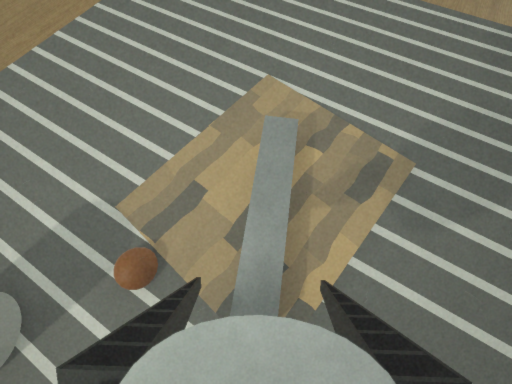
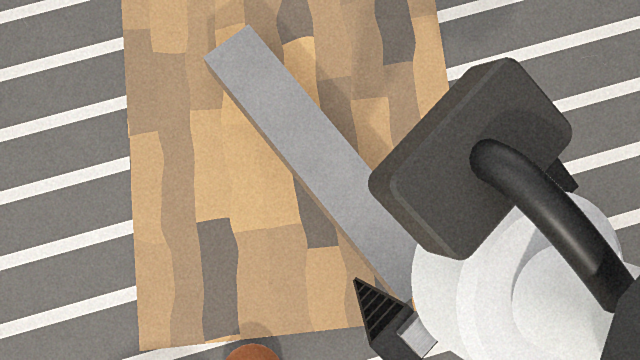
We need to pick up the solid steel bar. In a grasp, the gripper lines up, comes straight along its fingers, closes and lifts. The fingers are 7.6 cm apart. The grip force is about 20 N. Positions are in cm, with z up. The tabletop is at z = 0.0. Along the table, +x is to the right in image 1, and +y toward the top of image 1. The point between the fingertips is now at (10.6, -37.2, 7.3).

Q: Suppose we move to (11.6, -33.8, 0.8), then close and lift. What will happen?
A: It swings in the fingers, since they grip too far from its center of mass.

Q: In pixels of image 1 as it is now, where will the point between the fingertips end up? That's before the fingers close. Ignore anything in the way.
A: (270, 244)
